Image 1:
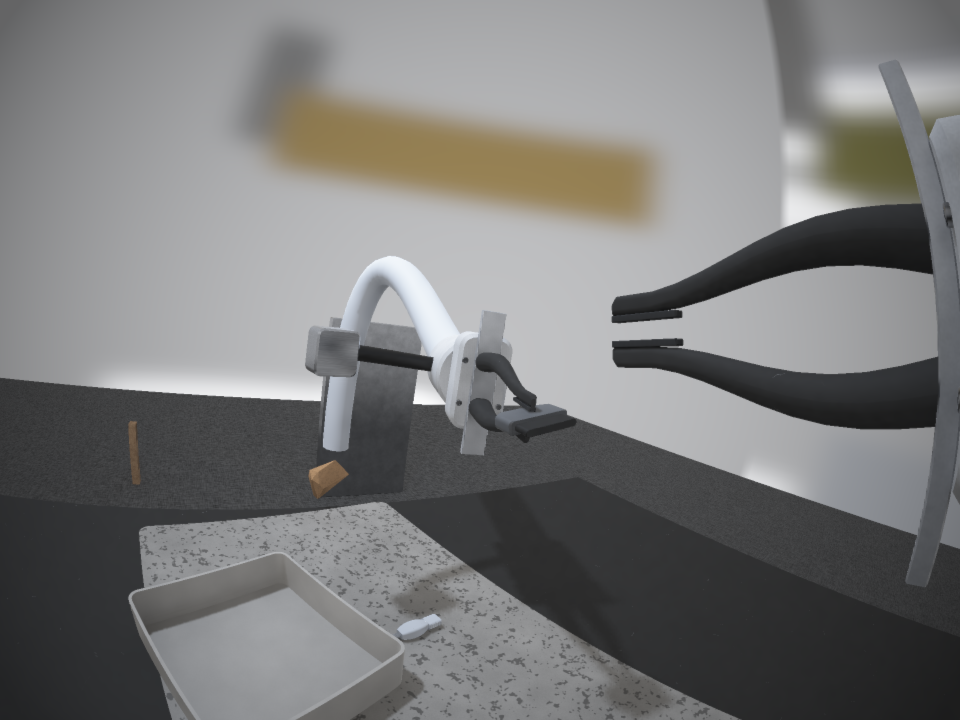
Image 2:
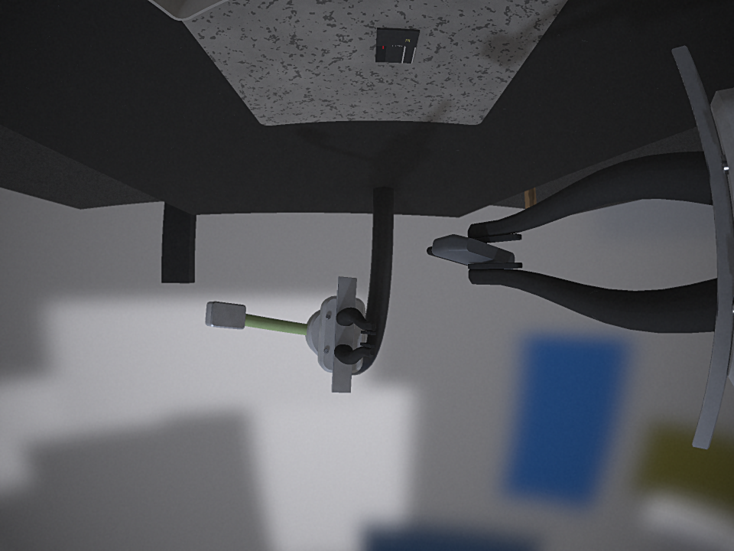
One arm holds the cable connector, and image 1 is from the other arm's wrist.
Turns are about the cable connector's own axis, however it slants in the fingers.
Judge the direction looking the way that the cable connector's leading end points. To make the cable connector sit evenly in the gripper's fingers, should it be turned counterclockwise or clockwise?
Counterclockwise

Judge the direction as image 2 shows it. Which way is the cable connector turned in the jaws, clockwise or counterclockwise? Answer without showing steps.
Clockwise

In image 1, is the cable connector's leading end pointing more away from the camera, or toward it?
Toward

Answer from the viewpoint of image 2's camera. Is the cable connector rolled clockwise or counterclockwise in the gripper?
Clockwise

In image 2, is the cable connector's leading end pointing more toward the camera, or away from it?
Away

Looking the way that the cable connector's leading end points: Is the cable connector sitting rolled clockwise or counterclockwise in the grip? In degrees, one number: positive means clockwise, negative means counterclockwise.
13
